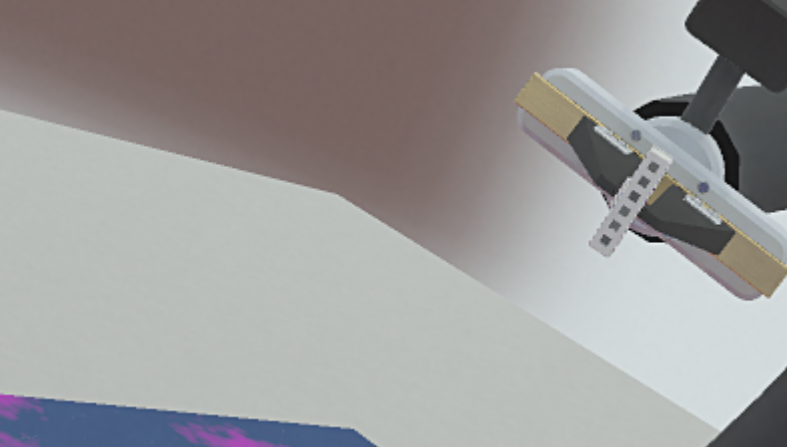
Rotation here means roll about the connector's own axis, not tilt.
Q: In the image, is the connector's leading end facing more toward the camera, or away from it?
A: toward
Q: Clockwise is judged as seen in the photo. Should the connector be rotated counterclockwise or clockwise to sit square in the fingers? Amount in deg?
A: 4 degrees clockwise
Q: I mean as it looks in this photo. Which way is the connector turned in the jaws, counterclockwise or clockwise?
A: counterclockwise
